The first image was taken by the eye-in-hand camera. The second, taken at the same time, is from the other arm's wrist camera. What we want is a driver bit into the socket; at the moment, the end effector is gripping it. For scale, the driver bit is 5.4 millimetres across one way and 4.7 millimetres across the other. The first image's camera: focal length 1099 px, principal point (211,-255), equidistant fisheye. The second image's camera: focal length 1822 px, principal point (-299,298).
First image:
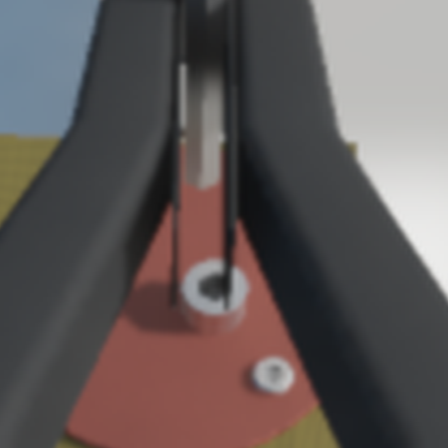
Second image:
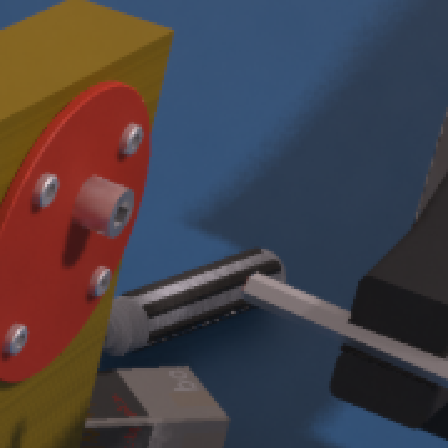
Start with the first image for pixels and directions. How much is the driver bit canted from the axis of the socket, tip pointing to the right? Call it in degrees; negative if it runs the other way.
0
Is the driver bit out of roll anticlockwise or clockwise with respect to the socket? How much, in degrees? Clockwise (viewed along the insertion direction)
Can't tell exactly from this view: somewhere between 6° clockwise and 28° anticlockwise. I'd look again from closer, or from another side.
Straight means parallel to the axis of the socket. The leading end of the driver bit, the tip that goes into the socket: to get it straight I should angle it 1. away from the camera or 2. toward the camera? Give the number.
1
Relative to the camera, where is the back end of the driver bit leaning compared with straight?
Away from the camera
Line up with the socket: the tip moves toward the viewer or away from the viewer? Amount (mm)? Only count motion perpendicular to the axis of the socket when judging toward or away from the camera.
Toward, 2.5 mm
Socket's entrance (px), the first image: (215,286)
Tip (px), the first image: (201,175)
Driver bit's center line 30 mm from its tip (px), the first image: (205,23)
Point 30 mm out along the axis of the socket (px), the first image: (220,181)
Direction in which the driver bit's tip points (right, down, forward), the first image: [-0.02, 0.86, 0.50]
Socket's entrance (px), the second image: (121,213)
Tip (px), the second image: (248,285)
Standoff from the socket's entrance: 27.5 mm
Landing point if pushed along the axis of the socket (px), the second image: (112,230)
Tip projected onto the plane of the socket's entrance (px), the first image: (198,272)
